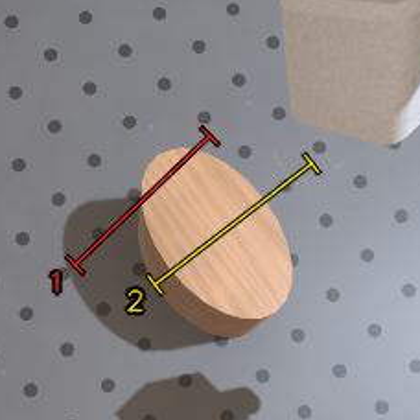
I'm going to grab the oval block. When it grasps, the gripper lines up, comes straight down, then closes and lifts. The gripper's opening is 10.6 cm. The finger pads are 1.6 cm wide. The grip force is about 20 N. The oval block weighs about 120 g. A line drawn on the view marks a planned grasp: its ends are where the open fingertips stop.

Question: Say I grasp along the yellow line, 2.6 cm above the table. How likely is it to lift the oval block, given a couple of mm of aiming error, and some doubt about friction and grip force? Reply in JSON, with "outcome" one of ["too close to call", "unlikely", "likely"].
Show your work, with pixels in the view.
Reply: Open fingertips: (154, 284) and (311, 163)
Way in: clear.
The fingers overlap it by 1.9 cm from their tips.
Width at the pads: 5.7 cm
Once gripped, the pads press on it head-on.
Weight: about 120 g
Center of mass: (208, 250), 0.2 cm horizontally from the middle of where it's gripped
The pads can hold that.
Answer: {"outcome": "likely"}
